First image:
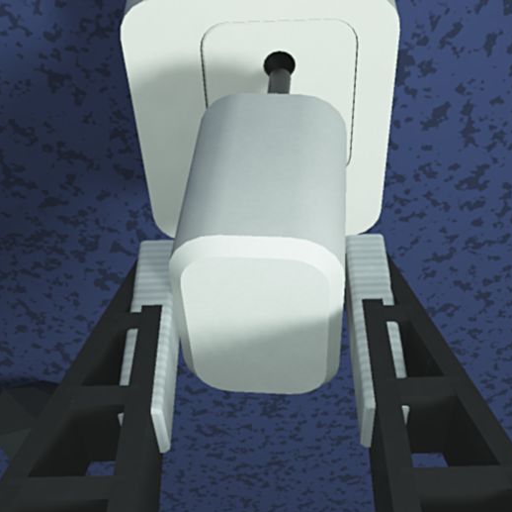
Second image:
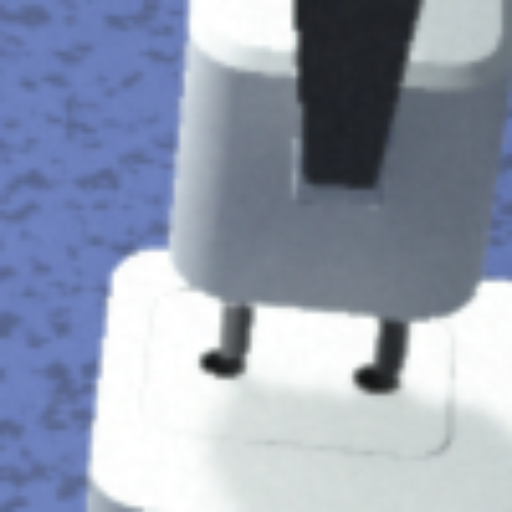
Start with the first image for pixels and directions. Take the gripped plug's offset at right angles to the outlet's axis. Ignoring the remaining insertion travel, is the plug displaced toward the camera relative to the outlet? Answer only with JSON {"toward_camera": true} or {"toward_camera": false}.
{"toward_camera": false}

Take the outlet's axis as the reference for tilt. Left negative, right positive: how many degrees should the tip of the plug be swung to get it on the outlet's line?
-5°

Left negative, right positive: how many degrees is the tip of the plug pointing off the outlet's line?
5°
